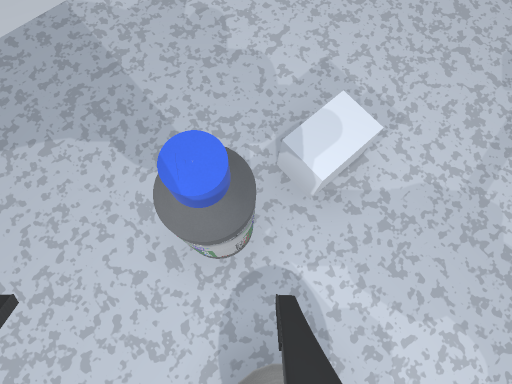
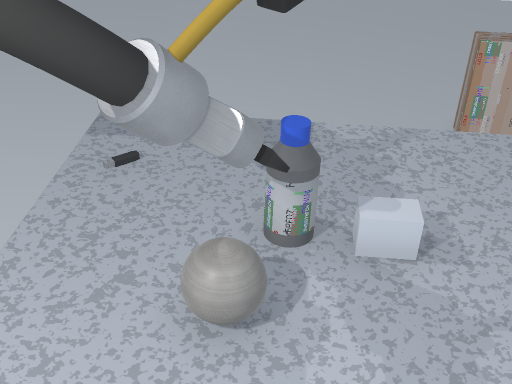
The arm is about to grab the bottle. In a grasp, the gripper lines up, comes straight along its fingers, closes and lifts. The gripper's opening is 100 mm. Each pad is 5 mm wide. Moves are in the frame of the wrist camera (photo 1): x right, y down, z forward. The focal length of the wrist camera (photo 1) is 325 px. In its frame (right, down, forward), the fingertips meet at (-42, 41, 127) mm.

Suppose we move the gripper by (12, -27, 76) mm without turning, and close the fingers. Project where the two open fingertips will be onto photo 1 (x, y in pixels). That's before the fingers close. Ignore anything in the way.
(126, 213) and (287, 214)

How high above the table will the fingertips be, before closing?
49 mm

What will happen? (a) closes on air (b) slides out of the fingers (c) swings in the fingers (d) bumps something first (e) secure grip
e
